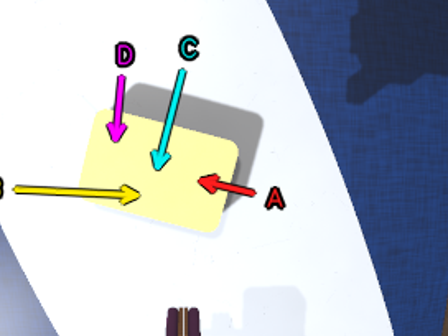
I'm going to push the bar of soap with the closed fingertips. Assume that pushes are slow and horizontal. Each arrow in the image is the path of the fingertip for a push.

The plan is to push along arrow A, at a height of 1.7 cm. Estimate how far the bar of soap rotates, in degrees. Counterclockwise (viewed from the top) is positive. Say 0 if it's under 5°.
0
